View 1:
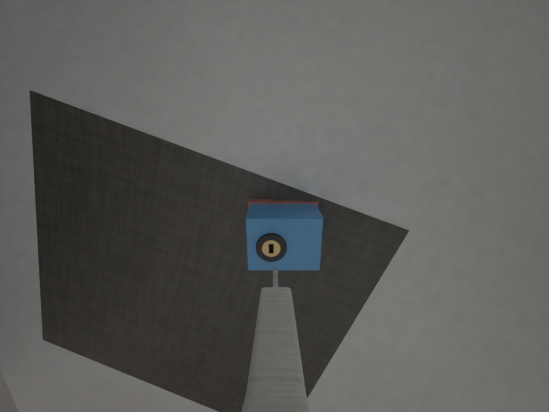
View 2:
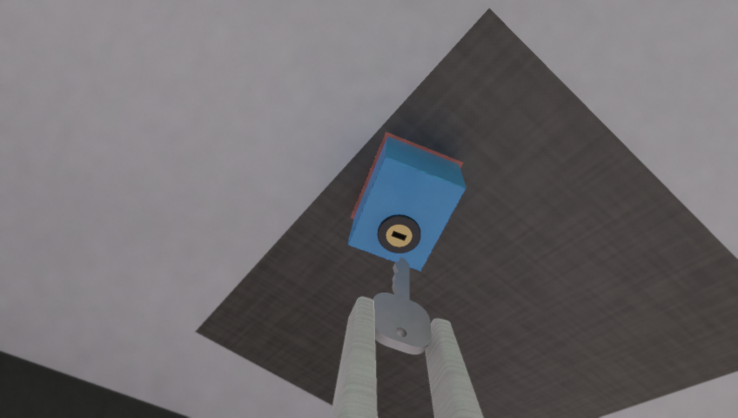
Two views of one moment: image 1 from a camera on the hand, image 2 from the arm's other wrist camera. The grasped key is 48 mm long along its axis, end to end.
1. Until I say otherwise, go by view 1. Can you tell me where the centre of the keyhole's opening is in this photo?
(271, 248)

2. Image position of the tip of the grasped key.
(275, 269)

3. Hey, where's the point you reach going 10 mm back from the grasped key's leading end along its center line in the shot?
(275, 279)

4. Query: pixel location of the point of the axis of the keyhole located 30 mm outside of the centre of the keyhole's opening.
(270, 274)

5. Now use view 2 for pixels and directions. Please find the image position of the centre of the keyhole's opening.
(399, 235)

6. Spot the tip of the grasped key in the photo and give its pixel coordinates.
(401, 260)

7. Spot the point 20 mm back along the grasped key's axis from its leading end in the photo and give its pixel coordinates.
(400, 290)

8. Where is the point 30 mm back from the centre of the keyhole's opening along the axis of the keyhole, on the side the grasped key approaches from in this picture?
(397, 273)

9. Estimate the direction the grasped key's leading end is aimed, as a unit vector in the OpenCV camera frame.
[0.09, -0.46, 0.88]

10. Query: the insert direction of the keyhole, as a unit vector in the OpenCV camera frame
[0.09, -0.46, 0.88]

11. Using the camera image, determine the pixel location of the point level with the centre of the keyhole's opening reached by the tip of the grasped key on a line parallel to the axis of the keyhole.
(402, 231)

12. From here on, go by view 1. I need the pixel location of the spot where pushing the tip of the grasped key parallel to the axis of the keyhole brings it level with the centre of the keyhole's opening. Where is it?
(275, 249)

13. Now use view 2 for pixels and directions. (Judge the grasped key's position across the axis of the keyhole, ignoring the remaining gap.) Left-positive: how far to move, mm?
1.4 mm

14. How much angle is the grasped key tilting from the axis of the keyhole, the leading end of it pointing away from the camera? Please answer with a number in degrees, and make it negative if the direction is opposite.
0

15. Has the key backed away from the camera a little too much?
No

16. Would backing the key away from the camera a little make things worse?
No
